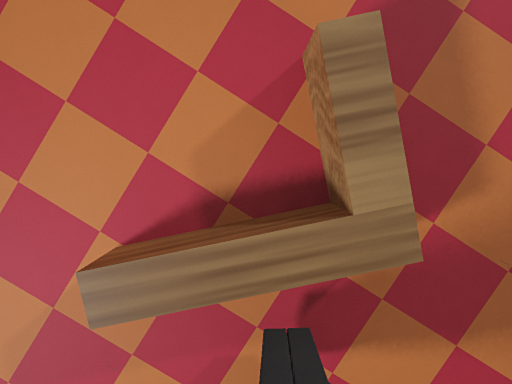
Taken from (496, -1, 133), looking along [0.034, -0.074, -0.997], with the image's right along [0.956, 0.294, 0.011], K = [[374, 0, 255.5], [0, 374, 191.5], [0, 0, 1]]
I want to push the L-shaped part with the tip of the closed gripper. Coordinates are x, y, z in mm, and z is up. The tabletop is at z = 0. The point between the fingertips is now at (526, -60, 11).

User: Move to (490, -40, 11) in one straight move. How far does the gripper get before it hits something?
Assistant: About 22 mm
